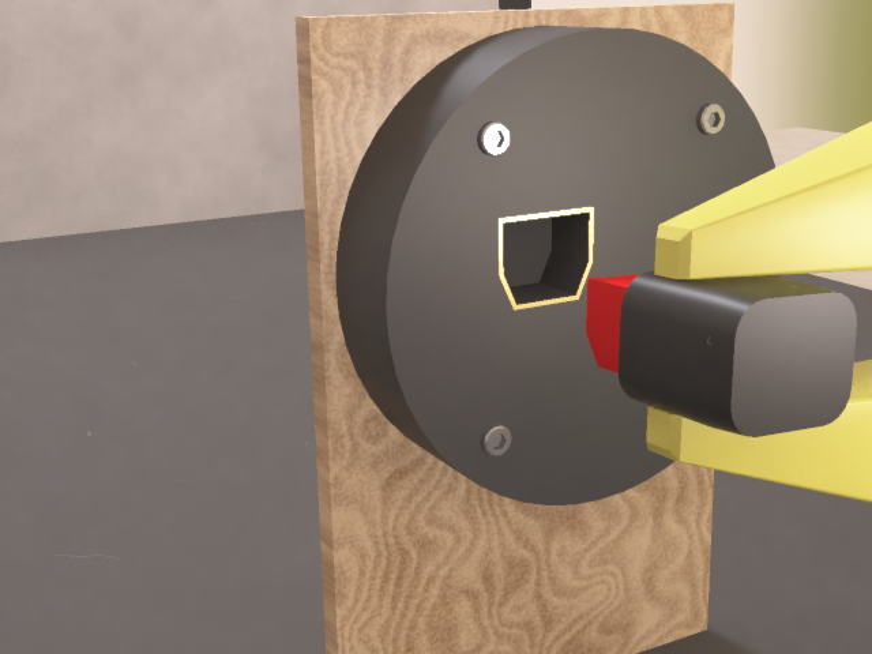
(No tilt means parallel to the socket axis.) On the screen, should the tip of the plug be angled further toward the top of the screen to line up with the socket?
Yes

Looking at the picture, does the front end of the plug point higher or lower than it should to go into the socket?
lower

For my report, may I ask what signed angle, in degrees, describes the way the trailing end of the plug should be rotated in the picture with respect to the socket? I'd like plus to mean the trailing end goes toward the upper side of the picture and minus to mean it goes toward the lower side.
-3°

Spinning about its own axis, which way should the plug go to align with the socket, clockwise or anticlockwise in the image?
It should go anticlockwise.

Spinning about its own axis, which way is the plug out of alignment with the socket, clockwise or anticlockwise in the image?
It's out clockwise.

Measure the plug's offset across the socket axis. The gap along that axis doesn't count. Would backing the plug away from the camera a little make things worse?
Yes

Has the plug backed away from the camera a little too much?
Yes

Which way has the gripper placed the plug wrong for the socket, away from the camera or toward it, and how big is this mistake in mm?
Away from the camera, 1 mm.

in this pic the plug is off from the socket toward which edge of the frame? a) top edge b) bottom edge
b

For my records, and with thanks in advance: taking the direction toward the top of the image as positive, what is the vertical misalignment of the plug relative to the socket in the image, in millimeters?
-5 mm
